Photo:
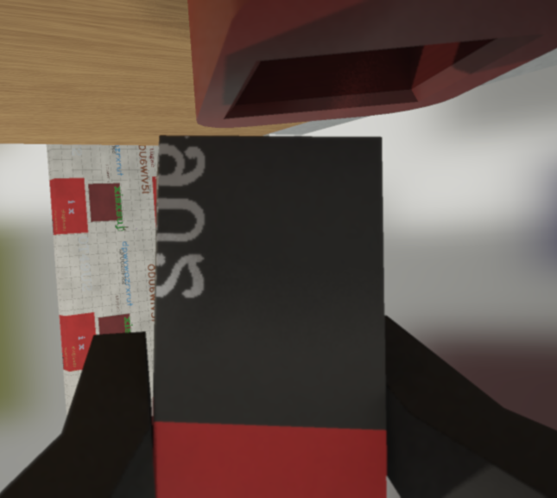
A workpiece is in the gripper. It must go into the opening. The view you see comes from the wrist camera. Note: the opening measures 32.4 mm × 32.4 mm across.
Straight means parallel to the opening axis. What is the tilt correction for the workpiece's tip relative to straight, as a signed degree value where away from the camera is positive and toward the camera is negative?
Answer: -6°

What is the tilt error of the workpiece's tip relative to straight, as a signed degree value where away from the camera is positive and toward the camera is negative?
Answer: +6°

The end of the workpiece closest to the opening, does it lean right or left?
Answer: It leans right.

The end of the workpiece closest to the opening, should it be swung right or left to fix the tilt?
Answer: It should be swung left.

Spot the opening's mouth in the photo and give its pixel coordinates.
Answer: [351, 85]

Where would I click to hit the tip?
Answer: [250, 160]

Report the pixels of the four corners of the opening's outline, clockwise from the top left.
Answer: [268, 64], [520, 40], [412, 100], [235, 116]

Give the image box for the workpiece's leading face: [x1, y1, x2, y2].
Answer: [156, 134, 382, 179]

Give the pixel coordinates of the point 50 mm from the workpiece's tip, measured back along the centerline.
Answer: [249, 472]

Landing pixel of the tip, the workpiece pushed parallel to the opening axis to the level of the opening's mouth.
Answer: [246, 97]
